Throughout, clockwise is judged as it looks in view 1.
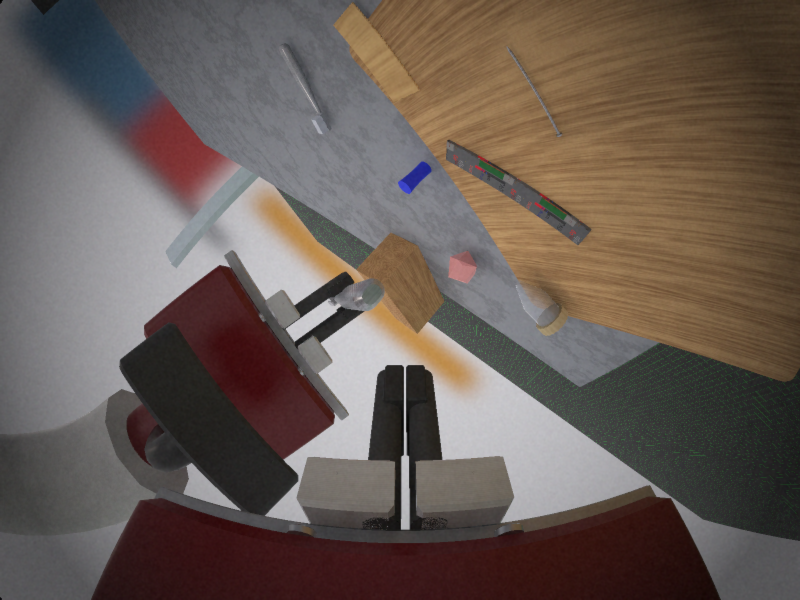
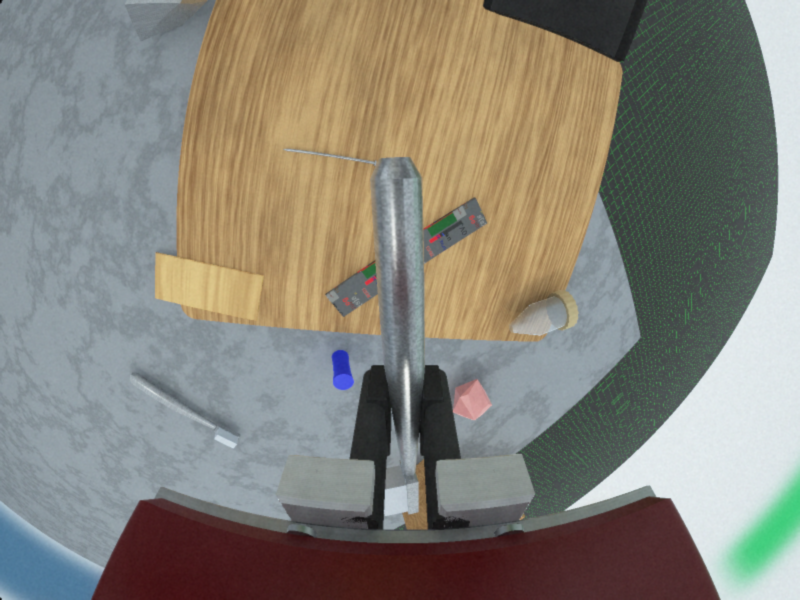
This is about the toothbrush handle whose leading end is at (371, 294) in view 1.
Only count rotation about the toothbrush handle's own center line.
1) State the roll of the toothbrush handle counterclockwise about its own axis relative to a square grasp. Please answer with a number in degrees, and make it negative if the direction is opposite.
14
